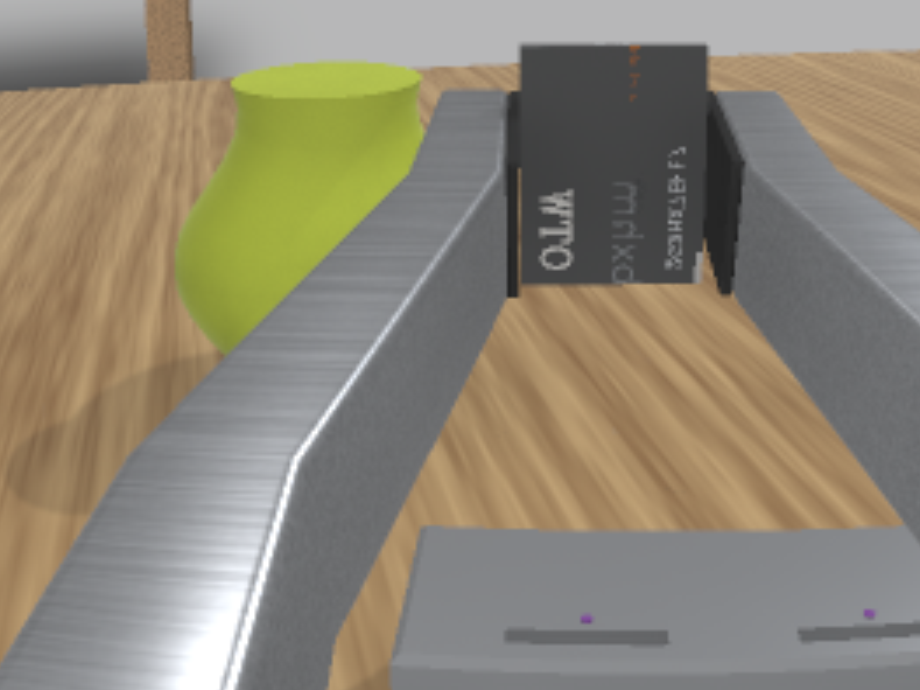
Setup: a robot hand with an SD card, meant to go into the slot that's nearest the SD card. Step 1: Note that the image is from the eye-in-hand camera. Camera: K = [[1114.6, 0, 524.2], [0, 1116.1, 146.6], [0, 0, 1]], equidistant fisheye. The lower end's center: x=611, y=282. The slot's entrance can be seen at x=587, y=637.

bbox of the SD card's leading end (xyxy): [521, 277, 701, 286]
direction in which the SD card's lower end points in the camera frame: [0.01, 0.97, 0.25]
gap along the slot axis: 0.0601 m
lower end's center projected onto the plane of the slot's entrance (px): x=596, y=634
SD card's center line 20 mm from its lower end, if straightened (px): x=616, y=137

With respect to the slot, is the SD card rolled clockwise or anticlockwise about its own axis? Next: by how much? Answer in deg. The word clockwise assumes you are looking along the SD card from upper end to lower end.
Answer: 2° anticlockwise

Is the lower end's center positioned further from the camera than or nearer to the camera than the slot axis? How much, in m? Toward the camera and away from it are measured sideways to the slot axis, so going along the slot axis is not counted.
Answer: 0.0010 m further

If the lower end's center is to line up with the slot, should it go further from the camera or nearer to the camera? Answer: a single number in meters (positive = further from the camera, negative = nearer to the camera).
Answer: -0.0010
